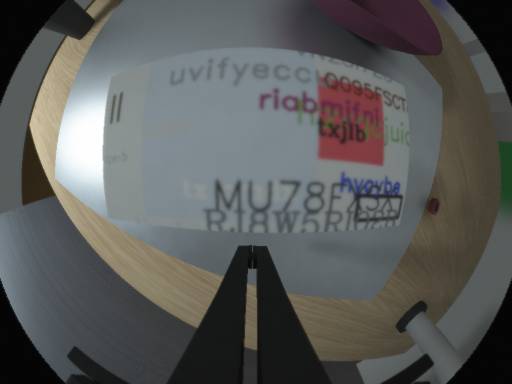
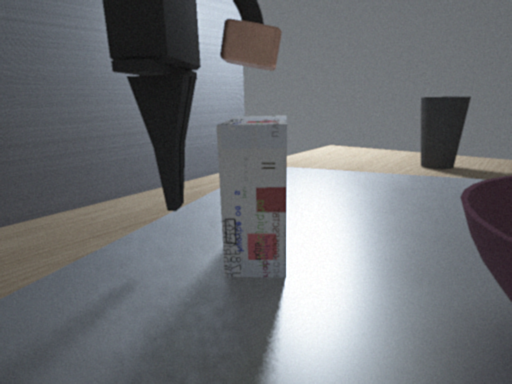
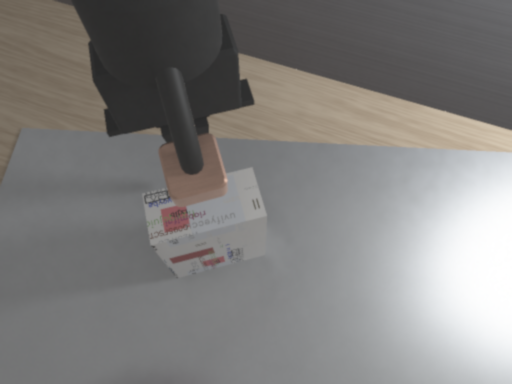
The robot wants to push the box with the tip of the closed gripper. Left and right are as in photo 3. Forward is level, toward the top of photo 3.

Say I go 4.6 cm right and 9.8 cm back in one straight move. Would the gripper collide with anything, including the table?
Yes.
